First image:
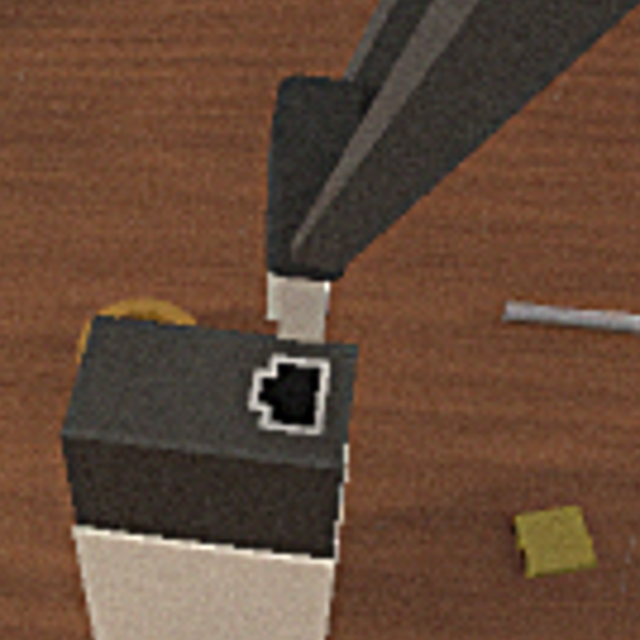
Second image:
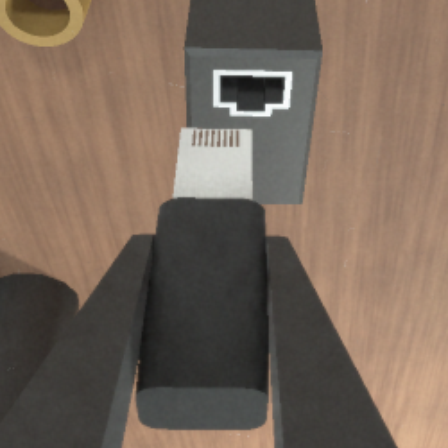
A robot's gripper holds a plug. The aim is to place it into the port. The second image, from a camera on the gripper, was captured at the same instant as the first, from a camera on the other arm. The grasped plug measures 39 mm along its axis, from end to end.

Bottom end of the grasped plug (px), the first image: (304, 312)
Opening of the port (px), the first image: (295, 394)
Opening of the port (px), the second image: (251, 89)
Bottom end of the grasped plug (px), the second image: (216, 141)
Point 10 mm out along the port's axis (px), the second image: (252, 130)
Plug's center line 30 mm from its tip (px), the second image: (206, 325)
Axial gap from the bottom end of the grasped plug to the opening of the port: 13 mm
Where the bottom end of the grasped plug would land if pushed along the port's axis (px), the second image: (219, 88)
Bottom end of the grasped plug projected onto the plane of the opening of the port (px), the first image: (300, 364)
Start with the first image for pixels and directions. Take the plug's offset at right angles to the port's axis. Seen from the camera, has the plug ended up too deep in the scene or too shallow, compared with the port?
Too deep
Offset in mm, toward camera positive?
-6 mm
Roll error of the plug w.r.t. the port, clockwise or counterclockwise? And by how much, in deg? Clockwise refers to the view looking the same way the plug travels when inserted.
0°
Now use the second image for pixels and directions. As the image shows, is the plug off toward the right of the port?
No
